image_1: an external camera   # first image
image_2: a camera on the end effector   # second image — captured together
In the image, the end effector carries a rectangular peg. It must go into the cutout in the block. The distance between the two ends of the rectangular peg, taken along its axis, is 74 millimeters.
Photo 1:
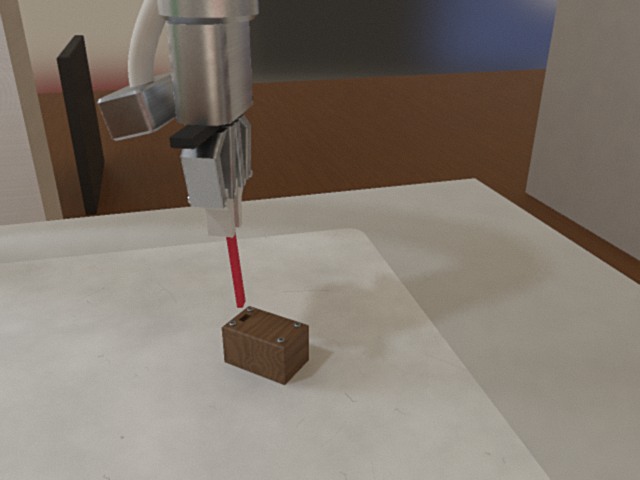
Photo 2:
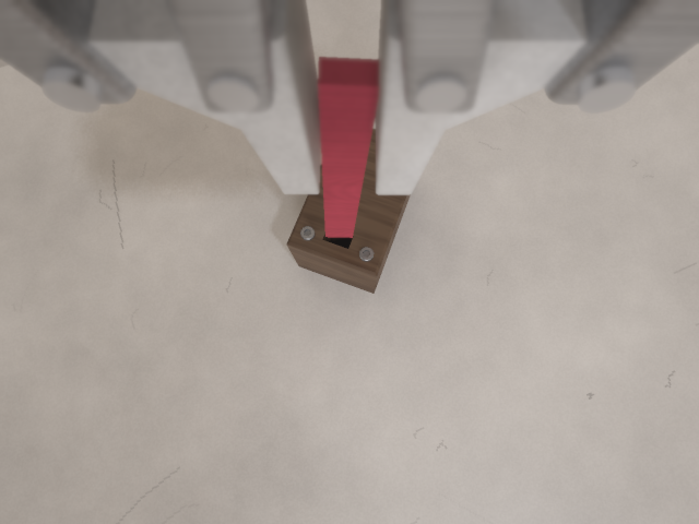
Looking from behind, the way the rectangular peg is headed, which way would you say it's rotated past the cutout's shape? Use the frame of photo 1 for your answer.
Counterclockwise.
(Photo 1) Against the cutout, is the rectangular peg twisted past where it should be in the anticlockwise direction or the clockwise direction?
anticlockwise
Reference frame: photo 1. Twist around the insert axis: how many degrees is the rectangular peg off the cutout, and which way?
20°, counterclockwise
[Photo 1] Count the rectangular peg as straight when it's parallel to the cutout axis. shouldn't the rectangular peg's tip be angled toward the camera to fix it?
yes
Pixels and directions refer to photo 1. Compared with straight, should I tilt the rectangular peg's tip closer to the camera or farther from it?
Closer to the camera.
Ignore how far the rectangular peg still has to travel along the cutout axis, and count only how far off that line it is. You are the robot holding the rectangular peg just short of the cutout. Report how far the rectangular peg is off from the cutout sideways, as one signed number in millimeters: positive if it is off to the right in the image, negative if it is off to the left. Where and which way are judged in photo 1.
-1.8 mm
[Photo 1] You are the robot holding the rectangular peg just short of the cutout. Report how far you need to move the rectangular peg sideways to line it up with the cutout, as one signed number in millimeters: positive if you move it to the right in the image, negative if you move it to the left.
+1.8 mm
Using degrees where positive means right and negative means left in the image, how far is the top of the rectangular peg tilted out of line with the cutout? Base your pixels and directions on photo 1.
-4°
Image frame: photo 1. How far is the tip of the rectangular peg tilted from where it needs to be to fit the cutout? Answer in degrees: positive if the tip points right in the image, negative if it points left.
+4°
